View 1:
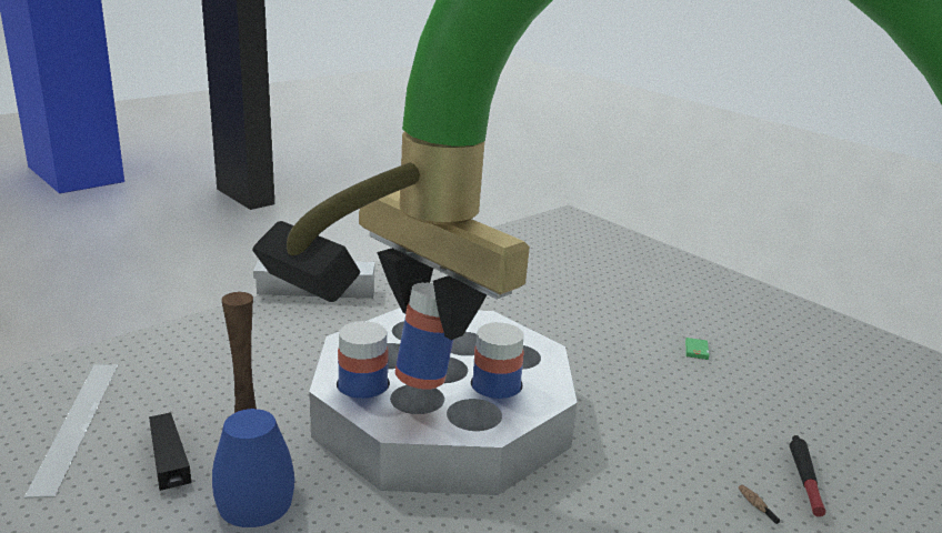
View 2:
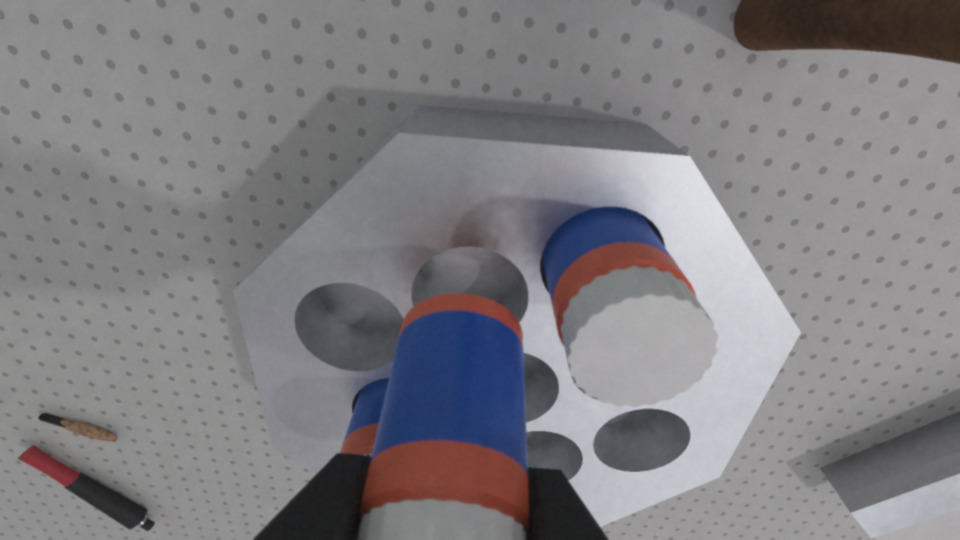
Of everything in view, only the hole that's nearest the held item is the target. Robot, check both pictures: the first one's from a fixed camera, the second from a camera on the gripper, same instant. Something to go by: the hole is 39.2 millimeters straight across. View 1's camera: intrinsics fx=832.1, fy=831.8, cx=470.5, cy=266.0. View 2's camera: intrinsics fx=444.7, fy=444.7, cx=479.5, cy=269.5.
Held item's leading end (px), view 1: (419, 378)
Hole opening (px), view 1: (417, 398)
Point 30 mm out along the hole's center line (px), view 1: (418, 362)
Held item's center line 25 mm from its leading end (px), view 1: (425, 346)
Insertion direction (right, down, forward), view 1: [-0.05, 0.91, 0.42]
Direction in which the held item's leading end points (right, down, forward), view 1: [-0.20, 0.94, 0.28]
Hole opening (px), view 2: (469, 298)
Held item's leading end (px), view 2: (462, 331)
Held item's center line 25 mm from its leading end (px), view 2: (455, 406)
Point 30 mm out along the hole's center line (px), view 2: (465, 360)
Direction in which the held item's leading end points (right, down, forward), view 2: [0.04, -0.67, 0.74]
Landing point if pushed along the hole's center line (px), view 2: (465, 298)
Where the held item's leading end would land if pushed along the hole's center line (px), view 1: (418, 399)
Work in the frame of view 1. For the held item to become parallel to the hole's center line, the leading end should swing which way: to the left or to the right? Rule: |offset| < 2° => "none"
Right
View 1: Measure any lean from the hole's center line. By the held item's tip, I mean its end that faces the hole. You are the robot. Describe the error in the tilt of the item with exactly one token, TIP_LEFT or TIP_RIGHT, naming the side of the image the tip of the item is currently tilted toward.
TIP_LEFT
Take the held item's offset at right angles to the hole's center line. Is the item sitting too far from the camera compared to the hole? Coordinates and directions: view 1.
No
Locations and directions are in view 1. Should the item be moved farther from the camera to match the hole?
Yes
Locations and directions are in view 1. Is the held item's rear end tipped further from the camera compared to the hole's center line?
Yes
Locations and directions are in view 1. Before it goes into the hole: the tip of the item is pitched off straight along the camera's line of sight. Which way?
Toward the lens
